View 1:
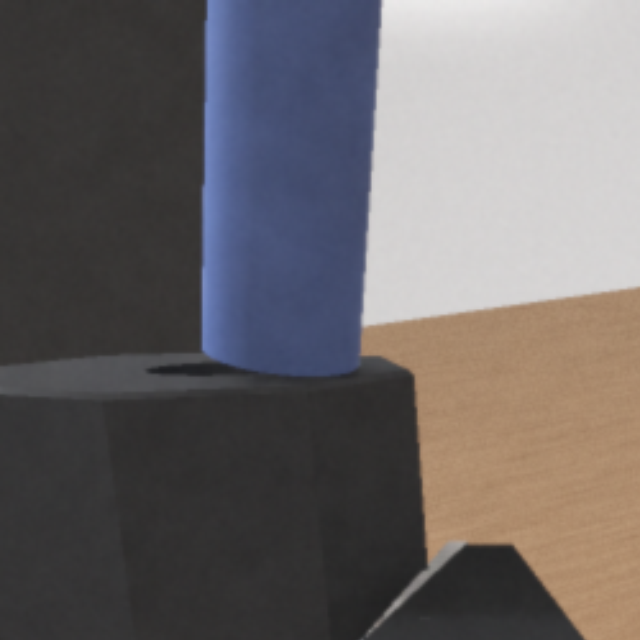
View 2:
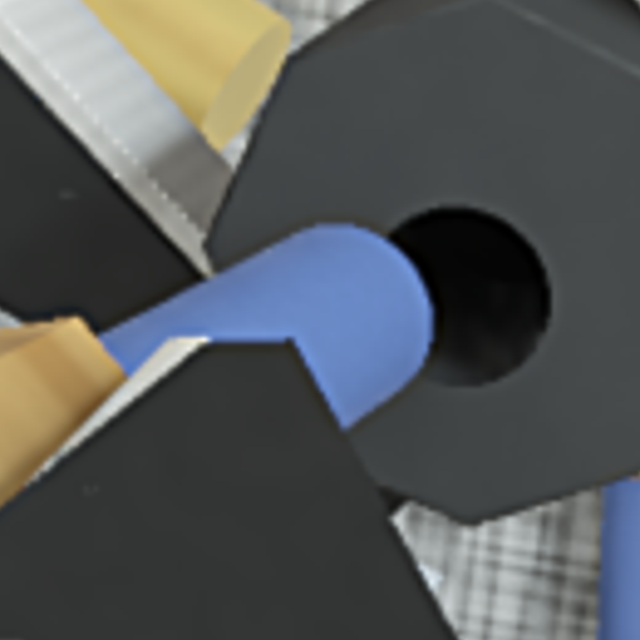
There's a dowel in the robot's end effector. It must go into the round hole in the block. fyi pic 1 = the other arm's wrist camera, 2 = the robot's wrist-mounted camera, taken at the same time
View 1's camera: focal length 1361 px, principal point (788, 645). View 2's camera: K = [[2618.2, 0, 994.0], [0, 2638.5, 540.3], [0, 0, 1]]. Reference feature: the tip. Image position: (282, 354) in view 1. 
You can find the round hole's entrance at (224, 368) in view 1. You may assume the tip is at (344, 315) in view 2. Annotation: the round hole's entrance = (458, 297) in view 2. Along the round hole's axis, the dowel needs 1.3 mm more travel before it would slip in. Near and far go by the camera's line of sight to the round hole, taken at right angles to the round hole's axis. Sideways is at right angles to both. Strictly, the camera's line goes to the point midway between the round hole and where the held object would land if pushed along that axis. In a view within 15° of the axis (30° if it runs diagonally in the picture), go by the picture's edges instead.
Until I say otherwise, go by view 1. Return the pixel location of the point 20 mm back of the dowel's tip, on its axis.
(294, 44)
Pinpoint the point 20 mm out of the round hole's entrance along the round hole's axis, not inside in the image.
(190, 67)
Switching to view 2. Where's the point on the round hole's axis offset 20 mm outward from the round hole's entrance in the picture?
(406, 386)
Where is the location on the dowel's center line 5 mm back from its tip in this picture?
(308, 336)
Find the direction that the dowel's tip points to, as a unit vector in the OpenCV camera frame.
[0.15, -0.32, 0.94]
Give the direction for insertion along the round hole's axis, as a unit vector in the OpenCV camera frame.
[-0.06, -0.31, 0.95]
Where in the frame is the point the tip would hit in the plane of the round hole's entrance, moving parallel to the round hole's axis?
(347, 310)
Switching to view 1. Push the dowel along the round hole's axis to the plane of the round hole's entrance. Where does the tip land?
(284, 373)
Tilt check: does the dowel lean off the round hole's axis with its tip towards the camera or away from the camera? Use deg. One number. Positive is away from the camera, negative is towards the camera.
10
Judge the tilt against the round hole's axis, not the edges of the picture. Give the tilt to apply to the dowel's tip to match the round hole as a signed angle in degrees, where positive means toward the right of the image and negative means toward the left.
+7°
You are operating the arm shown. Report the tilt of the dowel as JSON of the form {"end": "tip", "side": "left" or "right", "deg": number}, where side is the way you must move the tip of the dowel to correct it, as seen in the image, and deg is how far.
{"end": "tip", "side": "right", "deg": 7}
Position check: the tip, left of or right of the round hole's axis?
Right
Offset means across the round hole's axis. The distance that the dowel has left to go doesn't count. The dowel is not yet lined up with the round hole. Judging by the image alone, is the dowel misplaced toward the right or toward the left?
Toward the right
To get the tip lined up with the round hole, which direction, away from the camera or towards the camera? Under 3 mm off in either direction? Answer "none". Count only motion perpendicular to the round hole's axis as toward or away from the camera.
Away
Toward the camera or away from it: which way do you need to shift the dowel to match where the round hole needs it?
Away
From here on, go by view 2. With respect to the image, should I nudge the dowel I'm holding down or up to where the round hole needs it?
up
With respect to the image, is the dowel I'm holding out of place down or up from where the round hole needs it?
down
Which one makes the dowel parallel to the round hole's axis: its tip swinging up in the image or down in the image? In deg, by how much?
Down, 1 deg
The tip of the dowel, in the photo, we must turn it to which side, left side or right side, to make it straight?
left
